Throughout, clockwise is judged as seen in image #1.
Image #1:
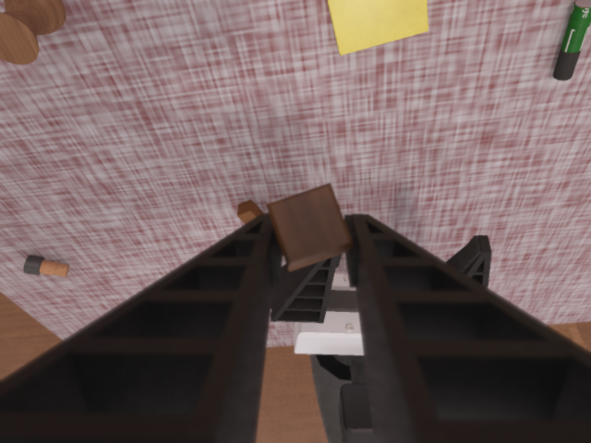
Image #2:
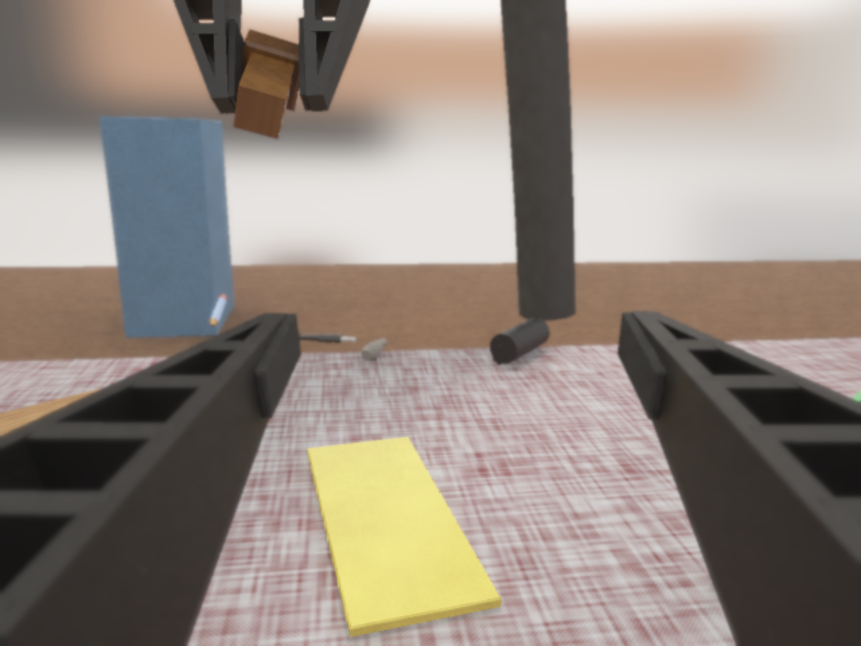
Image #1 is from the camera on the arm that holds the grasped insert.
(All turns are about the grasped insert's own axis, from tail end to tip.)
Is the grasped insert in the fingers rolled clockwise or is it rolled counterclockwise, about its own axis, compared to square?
counterclockwise
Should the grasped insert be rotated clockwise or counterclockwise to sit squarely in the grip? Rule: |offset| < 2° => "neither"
clockwise
